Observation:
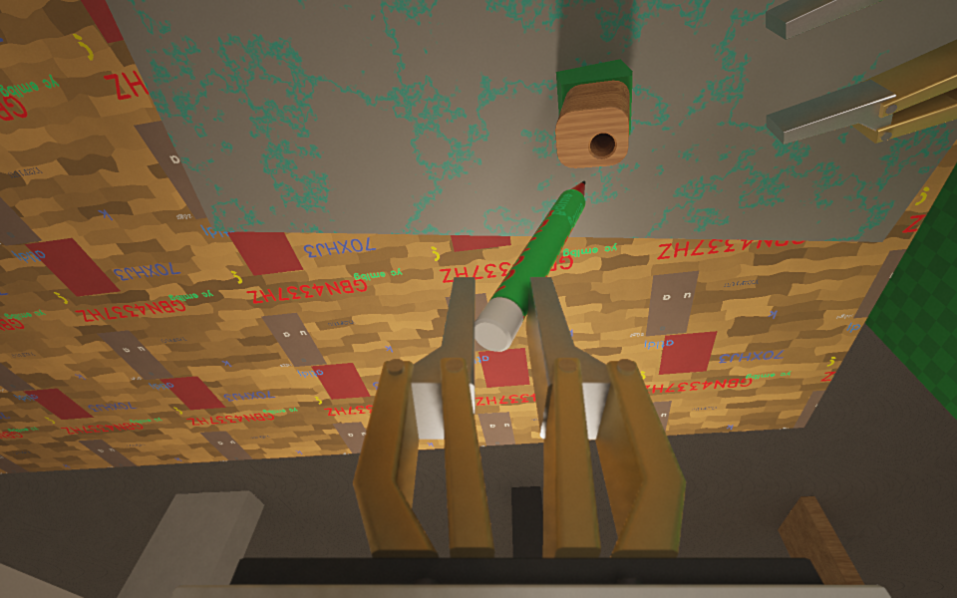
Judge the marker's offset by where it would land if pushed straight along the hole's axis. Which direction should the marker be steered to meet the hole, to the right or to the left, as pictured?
It should be steered to the right.
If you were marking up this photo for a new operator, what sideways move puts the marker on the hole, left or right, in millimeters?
Right, 7.2 mm
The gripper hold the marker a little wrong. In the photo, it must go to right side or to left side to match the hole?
Right side
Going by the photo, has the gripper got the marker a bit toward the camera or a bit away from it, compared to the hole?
A bit away from the camera, 4.4 mm.
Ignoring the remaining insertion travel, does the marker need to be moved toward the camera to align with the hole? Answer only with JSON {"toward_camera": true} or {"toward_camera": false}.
{"toward_camera": true}
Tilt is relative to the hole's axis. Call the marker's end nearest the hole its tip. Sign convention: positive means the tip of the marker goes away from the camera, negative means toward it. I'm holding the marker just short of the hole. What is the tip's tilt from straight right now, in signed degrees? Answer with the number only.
5
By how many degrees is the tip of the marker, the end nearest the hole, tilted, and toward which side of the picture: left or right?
9° to the right
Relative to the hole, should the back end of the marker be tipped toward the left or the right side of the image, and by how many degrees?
Toward the right side, 9 degrees
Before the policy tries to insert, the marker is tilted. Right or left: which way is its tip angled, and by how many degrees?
Right, 9 degrees
